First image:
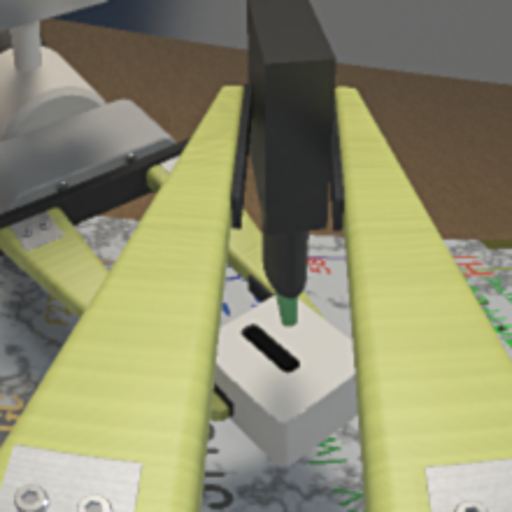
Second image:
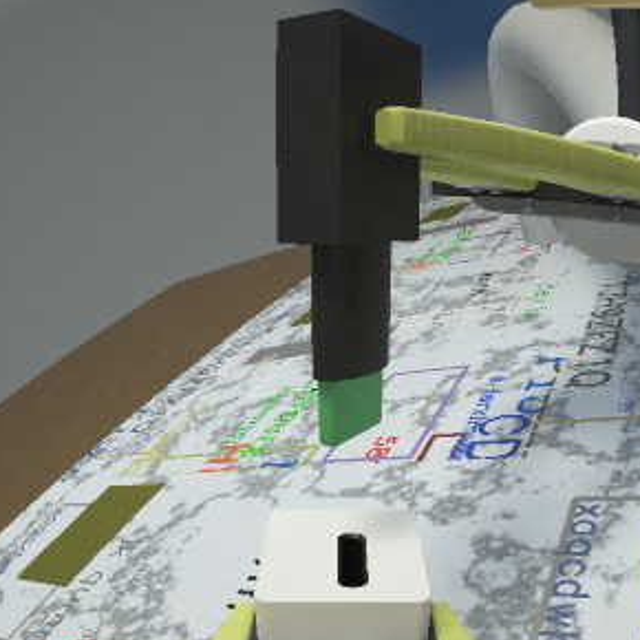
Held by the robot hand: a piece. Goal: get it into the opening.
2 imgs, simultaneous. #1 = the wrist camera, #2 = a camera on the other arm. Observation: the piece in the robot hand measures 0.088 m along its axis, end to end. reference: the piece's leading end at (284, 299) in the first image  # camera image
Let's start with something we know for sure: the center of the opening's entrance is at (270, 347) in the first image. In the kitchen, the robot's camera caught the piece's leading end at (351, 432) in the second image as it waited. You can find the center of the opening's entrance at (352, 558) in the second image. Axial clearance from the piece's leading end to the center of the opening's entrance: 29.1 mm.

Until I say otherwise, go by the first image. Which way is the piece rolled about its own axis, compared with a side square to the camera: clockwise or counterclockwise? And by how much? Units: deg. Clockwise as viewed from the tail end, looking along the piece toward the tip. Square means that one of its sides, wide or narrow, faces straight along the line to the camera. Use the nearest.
counterclockwise, 9 degrees
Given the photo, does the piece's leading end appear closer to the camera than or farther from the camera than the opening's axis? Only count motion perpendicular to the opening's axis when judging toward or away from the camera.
closer
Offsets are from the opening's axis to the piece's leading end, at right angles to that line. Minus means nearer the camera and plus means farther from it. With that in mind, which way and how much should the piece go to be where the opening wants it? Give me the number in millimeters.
+5.1 mm
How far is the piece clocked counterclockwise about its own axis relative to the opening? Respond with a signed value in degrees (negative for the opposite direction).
-32
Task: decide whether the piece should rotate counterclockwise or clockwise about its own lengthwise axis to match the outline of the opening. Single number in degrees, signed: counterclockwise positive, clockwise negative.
32
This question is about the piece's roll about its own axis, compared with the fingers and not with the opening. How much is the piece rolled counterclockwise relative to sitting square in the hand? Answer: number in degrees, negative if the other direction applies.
10
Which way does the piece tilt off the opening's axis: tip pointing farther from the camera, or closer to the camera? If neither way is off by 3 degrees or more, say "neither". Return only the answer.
neither
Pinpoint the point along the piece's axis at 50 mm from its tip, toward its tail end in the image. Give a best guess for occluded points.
(285, 164)
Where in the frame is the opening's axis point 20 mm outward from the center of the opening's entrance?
(268, 307)
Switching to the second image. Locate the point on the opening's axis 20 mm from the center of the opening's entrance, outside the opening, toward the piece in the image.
(352, 481)
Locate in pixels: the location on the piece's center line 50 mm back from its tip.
(353, 207)
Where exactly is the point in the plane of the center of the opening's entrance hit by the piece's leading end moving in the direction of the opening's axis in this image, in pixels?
(351, 544)
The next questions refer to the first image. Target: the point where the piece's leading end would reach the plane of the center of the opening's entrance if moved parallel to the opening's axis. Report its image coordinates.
(284, 359)
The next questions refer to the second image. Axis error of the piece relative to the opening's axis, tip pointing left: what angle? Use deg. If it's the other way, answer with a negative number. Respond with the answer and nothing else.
0
